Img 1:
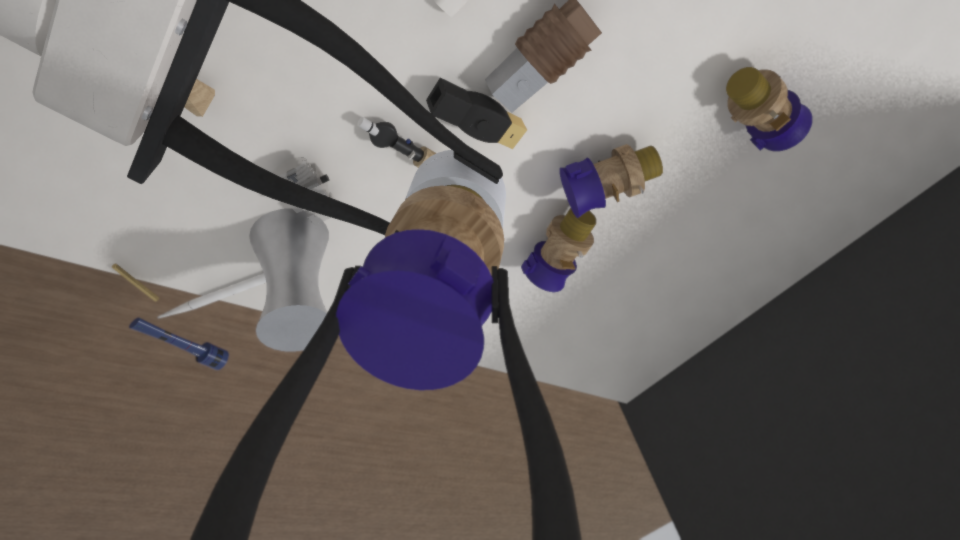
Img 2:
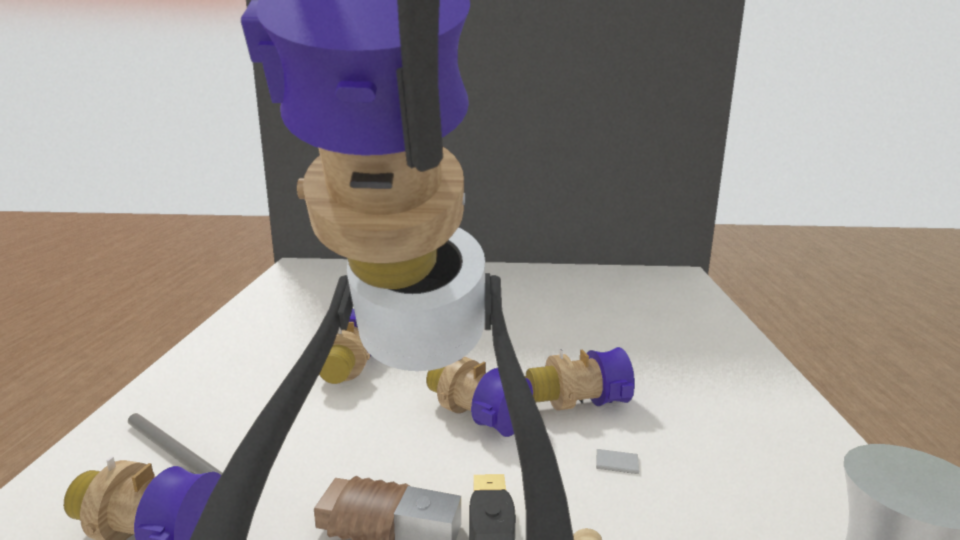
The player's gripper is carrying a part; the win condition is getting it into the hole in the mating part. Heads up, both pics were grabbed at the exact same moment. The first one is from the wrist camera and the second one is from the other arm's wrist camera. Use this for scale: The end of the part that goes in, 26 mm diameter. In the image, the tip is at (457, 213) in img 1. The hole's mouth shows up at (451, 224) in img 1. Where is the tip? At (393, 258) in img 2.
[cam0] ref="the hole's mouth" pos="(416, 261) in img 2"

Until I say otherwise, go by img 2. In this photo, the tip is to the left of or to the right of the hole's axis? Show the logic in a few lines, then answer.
Tip at (393, 258), hole at (416, 261)
Gap along the axis ≈ 2.5 mm
Pushed straight in, it lands at (393, 264)
Its miss has a component of 22.5 px to the left
Scale that way ≈ 3.36 px/mm
Offset = 22.5 / 3.36 = 6.7 mm
Final answer: Left
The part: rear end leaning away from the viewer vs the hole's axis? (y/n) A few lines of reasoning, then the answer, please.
If it were straight, the part would be seen about 50° from end-on
It's seen about 45° from end-on
Its rear end leans 50 - 45 = 5° toward the viewer, so its tip points away from the viewer
Final answer: No
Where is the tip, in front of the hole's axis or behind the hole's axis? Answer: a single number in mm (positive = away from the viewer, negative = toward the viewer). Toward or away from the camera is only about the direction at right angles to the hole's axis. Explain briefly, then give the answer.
Img 2: tip at (393, 258), hole at (416, 261)
Img 1: tip at (457, 213), hole at (451, 224)
Let g be the gap along the axis, d the offset away from img 2's camera, and s the offset to the right in img 2
s ≈ -6.7 mm
In img 2 it looks 1.6 mm out along the axis: 0.76 g + 0.65 d + 0.02 s = 1.6
In img 1 it looks 1.3 mm across the axis (right is positive): 0.97 d - 0.22 s = 1.3
Solving: g = 2.4 mm, d = -0.2 mm
Final answer: -0.2
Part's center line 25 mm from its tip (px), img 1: (444, 246)
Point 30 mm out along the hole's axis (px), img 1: (441, 265)
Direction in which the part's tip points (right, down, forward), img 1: [0.15, -0.54, 0.83]
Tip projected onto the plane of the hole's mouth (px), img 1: (458, 210)
